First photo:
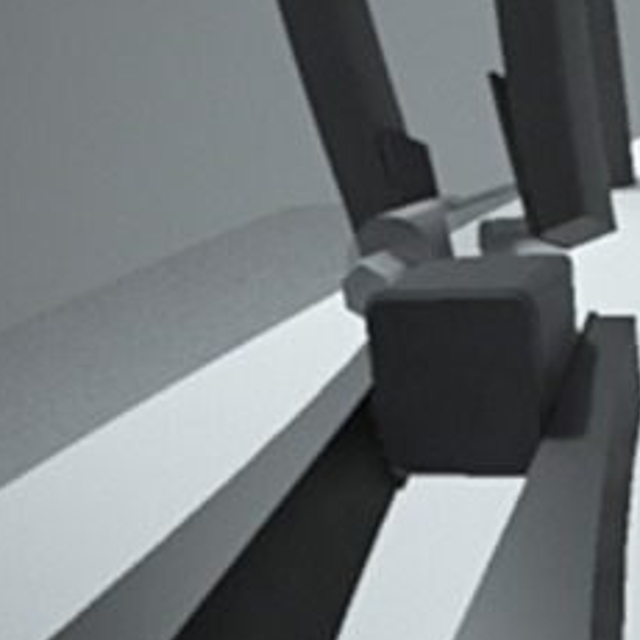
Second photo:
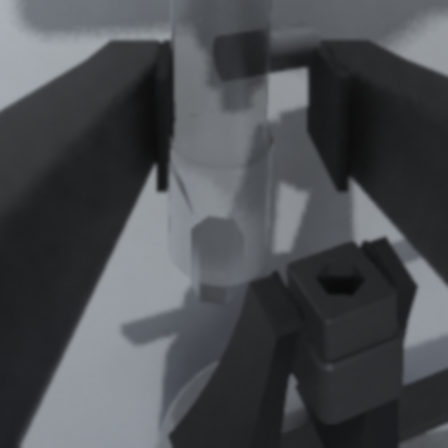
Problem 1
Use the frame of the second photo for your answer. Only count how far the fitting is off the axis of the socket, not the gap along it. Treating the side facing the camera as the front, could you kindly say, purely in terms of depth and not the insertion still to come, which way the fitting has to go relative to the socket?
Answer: Toward the back
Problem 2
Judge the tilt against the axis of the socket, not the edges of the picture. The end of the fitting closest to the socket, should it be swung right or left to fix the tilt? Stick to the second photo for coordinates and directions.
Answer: It should be swung right.
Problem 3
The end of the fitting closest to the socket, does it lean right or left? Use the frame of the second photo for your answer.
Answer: It leans left.
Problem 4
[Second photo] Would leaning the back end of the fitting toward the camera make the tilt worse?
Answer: No
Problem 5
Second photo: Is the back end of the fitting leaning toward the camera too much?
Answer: No
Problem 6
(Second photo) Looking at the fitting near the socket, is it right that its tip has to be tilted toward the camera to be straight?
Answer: No
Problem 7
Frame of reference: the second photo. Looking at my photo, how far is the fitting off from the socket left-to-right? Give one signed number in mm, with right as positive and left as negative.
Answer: -21.6 mm
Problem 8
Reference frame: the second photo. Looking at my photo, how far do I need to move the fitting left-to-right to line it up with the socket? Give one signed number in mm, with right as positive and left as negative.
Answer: +21.6 mm
